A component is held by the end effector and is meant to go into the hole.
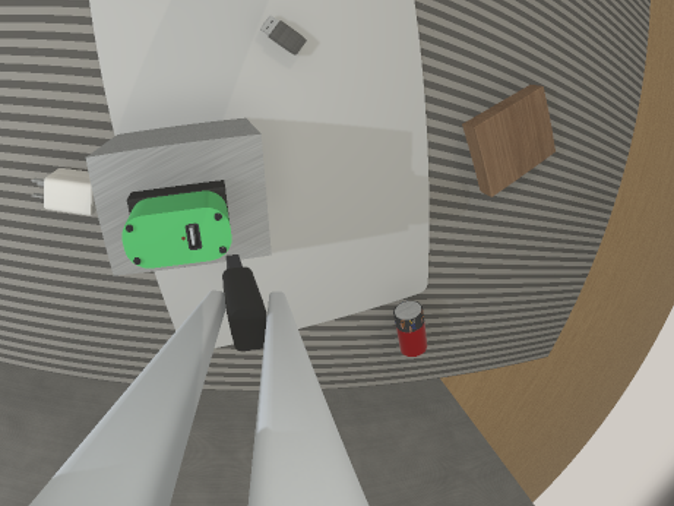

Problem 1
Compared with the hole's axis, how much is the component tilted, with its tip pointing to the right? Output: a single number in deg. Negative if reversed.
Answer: -3

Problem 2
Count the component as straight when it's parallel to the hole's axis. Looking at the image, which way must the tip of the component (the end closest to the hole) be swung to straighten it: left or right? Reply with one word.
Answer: right

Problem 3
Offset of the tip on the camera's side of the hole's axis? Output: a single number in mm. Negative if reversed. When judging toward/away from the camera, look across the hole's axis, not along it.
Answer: +13

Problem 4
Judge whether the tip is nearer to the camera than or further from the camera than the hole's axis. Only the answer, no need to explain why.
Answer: Nearer

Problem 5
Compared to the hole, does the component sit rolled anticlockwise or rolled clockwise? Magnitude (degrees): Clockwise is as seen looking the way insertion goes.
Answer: Clockwise, 4°
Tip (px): [233, 269]
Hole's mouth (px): [193, 236]
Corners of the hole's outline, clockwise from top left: [186, 226], [196, 224], [200, 247], [190, 248]
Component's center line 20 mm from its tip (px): [241, 300]
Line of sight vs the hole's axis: 24°
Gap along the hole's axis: 61 mm
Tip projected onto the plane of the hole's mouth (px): [223, 210]
